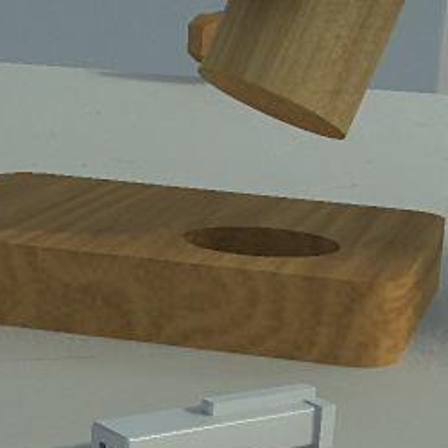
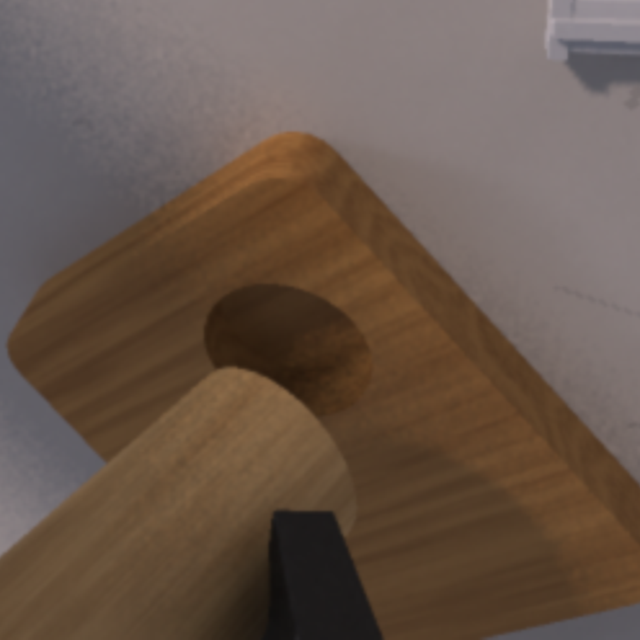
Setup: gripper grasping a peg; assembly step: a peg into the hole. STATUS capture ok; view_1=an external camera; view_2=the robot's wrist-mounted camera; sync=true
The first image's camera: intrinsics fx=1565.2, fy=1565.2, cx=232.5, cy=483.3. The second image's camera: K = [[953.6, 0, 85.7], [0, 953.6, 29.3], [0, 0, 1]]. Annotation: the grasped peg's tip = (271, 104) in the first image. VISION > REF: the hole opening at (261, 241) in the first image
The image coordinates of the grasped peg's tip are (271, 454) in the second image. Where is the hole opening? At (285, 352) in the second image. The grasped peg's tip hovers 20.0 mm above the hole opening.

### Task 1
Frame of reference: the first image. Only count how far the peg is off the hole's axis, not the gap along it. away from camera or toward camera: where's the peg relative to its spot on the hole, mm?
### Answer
toward camera, 3 mm

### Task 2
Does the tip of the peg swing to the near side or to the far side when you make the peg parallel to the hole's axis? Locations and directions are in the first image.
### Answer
far side

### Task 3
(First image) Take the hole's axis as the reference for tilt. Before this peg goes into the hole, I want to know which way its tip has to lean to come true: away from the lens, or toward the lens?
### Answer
Away from the lens

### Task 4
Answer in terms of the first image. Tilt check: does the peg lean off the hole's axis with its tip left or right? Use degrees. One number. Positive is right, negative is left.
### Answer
-20.0

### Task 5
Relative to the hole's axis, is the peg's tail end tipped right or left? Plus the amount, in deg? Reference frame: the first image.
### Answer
20.0° right
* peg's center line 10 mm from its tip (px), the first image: (300, 38)
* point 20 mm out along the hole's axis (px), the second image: (255, 467)
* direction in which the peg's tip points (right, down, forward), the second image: [0.71, -0.32, 0.62]
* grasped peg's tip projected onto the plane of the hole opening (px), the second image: (300, 340)
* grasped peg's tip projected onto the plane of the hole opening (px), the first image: (261, 245)

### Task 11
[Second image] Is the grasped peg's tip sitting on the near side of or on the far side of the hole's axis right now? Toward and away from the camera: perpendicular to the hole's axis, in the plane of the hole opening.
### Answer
near side

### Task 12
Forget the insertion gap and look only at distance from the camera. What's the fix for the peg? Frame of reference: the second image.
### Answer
Move it away from the camera.
